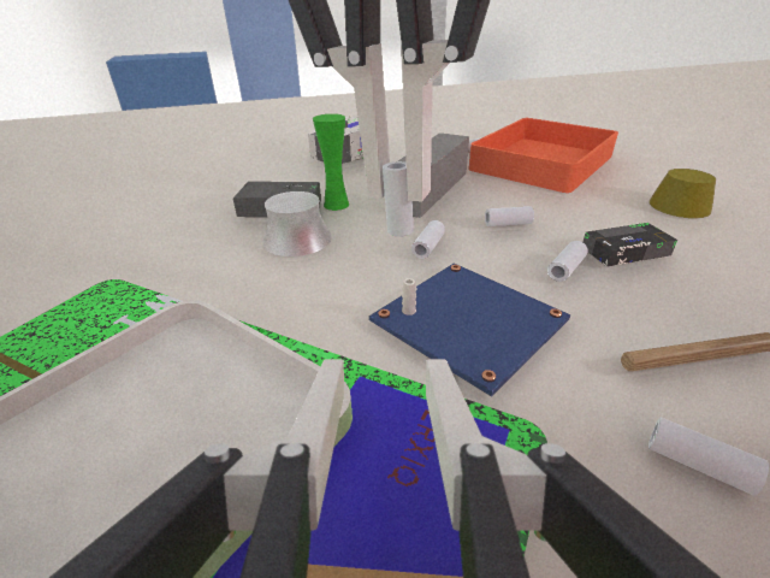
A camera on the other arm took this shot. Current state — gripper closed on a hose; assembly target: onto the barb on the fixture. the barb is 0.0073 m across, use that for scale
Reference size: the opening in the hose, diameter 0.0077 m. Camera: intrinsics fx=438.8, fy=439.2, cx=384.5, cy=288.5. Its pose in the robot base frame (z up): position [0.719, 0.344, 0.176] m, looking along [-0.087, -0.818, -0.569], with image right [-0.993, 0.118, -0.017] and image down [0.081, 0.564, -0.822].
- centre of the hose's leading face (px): (400, 231)
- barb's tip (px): (409, 281)
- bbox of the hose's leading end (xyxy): [387, 225, 413, 236]
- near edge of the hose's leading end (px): (400, 236)
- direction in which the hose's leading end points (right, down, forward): [0.08, 0.84, 0.54]
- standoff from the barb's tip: 23.4 mm
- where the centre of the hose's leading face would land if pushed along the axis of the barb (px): (400, 273)
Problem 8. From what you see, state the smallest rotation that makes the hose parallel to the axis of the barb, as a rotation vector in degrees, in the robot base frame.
[-2, -3, 0]
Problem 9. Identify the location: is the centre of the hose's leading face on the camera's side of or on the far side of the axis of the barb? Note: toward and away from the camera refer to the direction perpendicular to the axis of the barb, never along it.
far side
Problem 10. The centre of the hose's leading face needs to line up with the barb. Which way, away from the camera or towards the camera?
towards
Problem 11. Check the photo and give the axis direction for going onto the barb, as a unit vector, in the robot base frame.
[0.00, 0.00, -1.00]
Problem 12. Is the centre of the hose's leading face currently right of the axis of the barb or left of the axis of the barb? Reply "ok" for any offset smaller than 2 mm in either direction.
left
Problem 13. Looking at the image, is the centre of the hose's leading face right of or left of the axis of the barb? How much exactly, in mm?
left, 4.5 mm
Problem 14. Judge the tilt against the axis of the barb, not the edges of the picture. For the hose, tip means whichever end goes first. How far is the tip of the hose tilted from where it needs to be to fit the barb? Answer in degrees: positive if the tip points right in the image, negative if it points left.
+4°
